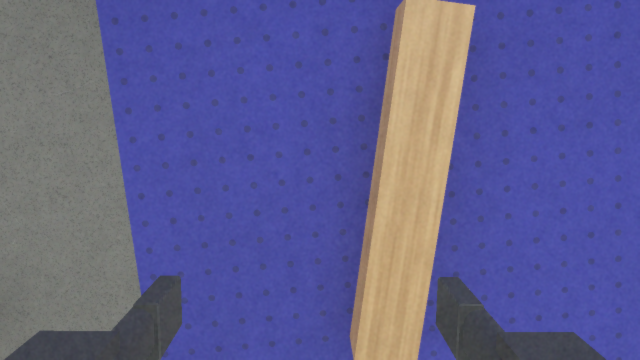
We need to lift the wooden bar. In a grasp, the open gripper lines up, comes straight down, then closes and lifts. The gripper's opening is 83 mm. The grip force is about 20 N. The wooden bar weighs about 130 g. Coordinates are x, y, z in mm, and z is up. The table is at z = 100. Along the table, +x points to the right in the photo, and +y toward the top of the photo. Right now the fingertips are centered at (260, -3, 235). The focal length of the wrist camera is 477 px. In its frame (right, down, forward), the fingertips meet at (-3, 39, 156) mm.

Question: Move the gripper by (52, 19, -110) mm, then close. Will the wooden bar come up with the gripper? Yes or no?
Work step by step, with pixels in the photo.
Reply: Open fingertips: (329, 188) and (479, 190)
Their height above the table: 24 mm
Way in: clear.
The fingers overlap it by 7 mm from their tips.
Width at the pads: 36 mm
Once gripped, the pads press on it about 5° from head-on.
Weight: about 130 g
Center of mass: (405, 188), 1 mm horizontally from the middle of where it's gripped
The pads can hold that.
Answer: Yes
